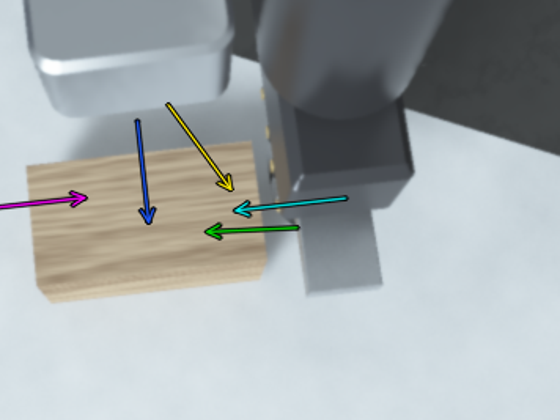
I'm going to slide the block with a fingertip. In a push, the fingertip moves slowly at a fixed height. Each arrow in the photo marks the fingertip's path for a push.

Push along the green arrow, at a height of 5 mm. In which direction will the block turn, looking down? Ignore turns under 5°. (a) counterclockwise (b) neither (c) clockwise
b
